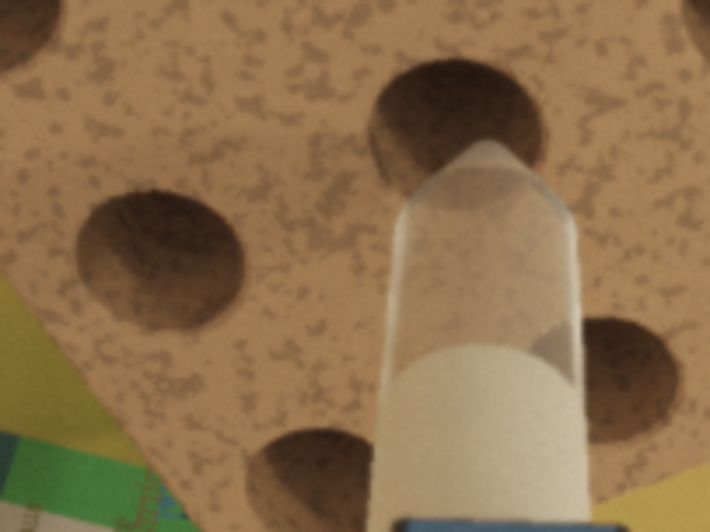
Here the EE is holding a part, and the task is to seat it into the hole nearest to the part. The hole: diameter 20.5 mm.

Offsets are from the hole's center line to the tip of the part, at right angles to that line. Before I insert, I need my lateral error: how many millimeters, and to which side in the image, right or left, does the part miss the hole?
3.9 mm, right

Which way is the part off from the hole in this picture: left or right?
right
